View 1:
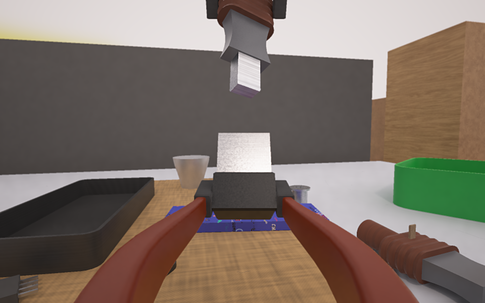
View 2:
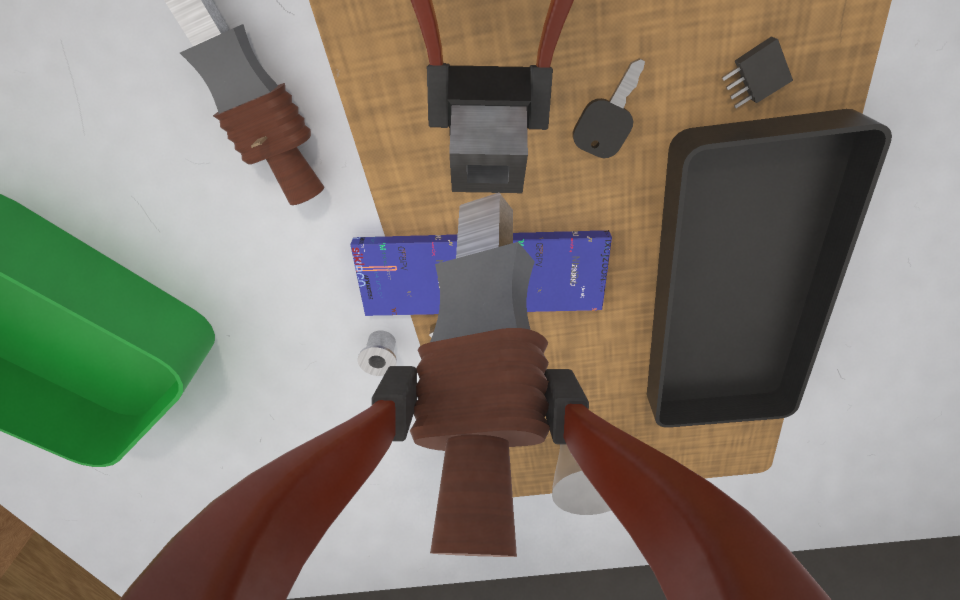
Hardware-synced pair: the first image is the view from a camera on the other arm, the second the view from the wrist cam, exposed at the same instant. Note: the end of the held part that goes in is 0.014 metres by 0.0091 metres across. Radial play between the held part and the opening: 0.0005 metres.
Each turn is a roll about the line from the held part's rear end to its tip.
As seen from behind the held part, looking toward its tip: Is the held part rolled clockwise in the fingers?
No
